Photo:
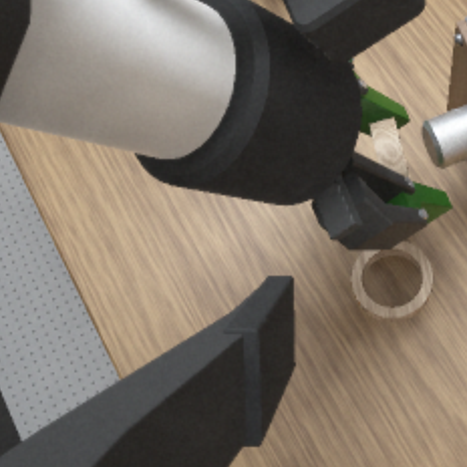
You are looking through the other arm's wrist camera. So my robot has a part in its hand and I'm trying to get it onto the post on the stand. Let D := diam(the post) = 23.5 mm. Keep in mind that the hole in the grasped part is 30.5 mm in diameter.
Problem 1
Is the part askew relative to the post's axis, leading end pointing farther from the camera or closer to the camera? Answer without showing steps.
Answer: closer
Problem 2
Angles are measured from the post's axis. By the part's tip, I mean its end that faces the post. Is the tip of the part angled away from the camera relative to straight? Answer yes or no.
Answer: no
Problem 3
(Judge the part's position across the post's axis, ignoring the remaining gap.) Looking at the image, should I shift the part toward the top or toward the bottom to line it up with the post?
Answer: Shift it toward the top of the image.
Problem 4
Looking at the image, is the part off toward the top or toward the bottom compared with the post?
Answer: It's off toward the bottom of the image.
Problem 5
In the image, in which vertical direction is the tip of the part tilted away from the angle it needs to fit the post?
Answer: Down
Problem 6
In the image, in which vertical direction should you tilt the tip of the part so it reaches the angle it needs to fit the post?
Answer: Up
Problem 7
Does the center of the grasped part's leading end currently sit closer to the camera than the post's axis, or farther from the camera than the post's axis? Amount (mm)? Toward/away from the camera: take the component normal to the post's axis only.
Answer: Can't tell exactly from this view: probably between 1.0 mm closer and 17.0 mm farther. A closer look or another angle would help.
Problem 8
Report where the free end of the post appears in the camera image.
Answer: (429, 146)
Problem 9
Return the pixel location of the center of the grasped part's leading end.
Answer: (405, 160)
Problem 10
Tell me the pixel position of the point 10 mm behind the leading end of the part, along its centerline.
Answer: (384, 165)
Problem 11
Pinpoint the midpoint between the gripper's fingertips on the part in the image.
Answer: (412, 165)
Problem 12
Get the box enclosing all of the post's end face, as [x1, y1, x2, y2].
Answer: [421, 126, 438, 166]
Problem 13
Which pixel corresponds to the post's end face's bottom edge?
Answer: (437, 166)
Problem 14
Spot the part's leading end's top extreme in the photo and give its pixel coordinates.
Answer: (394, 117)
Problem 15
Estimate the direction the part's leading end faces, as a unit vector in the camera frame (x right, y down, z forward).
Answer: [0.97, -0.25, -0.02]
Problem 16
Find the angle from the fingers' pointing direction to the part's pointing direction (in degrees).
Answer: 64°
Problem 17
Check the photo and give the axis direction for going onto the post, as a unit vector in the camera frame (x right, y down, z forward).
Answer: [0.92, -0.37, 0.13]
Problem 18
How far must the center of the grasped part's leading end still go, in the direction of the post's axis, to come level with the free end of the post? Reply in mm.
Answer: 11.8 mm
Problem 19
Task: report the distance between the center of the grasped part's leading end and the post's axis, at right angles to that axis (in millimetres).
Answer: 7.0 mm
